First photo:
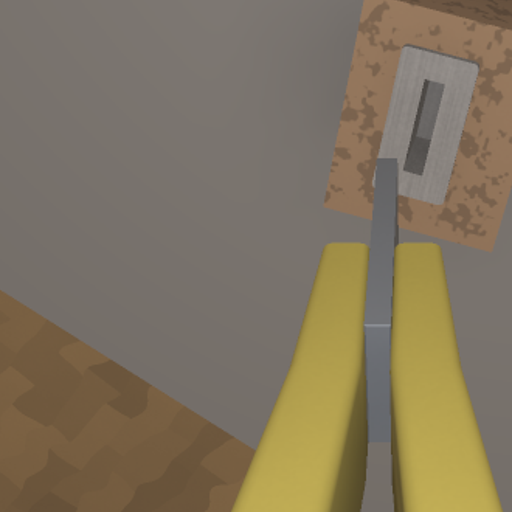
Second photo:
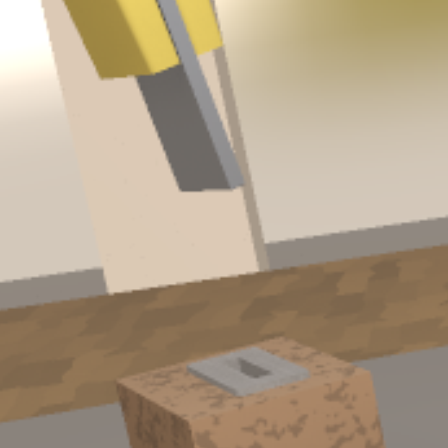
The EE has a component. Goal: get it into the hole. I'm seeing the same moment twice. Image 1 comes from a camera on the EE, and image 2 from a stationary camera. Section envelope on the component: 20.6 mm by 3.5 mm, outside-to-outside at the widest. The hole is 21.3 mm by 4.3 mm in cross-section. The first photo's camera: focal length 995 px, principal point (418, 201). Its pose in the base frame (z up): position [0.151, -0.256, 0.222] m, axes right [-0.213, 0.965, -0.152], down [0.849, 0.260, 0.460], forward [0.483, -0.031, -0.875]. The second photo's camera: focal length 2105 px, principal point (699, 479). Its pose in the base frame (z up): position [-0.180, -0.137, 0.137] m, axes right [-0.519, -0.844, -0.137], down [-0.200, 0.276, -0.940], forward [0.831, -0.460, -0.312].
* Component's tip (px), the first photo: (388, 210)
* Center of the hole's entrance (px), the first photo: (423, 128)
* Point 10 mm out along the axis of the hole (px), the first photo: (415, 148)
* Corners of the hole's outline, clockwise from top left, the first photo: (424, 79), (445, 84), (422, 175), (402, 170)
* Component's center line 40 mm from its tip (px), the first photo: (380, 360)
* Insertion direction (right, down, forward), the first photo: [0.15, -0.46, 0.87]
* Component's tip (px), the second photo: (212, 188)
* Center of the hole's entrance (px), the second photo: (246, 367)
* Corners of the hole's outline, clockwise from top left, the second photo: (219, 362), (238, 357), (273, 373), (254, 378)
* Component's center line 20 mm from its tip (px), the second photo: (175, 93)
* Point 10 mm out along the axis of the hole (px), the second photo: (236, 321)
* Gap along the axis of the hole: 0.0379 m
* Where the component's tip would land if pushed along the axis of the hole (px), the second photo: (250, 367)
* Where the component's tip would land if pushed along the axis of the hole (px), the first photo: (421, 124)
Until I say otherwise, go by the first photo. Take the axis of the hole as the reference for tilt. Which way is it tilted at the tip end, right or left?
left
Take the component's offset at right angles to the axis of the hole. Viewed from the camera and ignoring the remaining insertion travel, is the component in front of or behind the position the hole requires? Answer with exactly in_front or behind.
in_front
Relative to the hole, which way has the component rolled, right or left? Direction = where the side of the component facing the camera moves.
Left
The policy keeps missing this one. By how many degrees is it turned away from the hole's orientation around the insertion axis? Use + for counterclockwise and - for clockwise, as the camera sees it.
12°
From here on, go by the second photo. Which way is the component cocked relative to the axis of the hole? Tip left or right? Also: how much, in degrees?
Right, 9 deg
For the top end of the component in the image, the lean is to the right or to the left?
left
